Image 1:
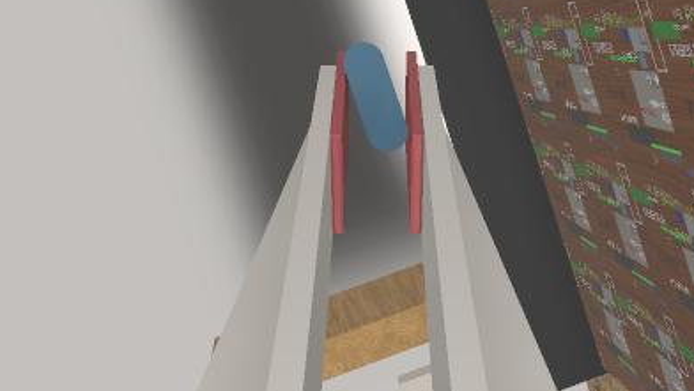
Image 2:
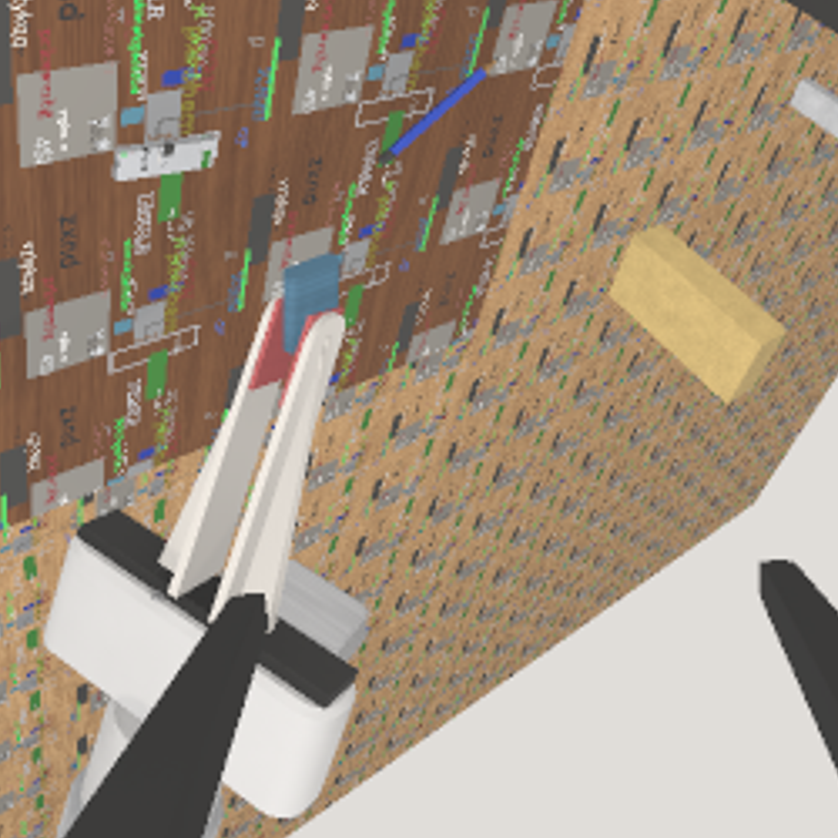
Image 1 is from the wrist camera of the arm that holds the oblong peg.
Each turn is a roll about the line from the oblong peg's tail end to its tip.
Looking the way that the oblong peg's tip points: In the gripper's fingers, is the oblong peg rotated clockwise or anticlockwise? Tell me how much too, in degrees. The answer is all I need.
Anticlockwise, 19°

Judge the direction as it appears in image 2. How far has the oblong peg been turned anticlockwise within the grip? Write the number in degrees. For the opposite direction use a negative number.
-19

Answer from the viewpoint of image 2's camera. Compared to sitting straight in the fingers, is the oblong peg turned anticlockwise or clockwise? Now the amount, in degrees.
Clockwise, 19°
